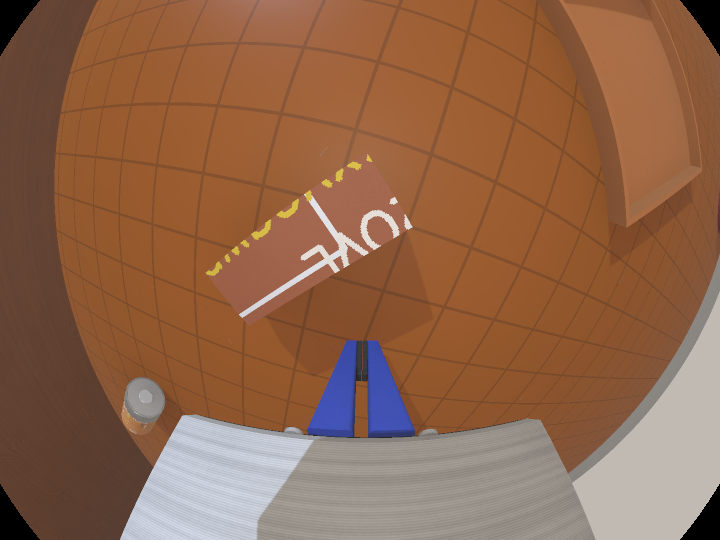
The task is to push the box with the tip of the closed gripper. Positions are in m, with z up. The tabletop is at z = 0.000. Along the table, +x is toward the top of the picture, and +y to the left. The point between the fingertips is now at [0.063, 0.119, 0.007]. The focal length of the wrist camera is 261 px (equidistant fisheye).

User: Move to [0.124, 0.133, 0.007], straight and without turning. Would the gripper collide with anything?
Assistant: Yes
